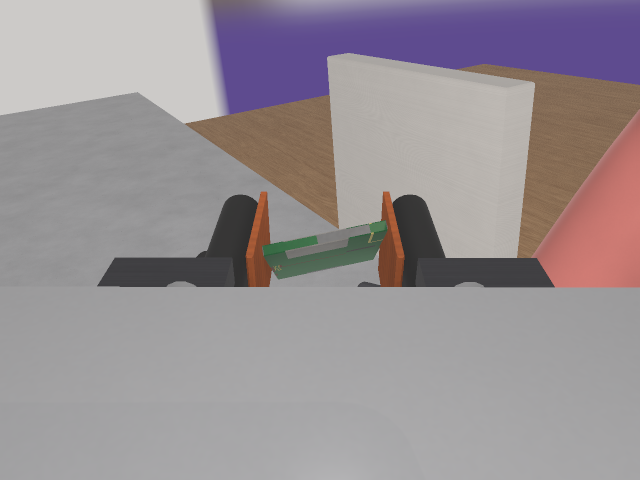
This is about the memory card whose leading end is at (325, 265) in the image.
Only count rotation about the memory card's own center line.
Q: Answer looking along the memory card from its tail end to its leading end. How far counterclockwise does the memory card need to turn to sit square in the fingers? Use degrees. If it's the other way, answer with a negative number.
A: -12
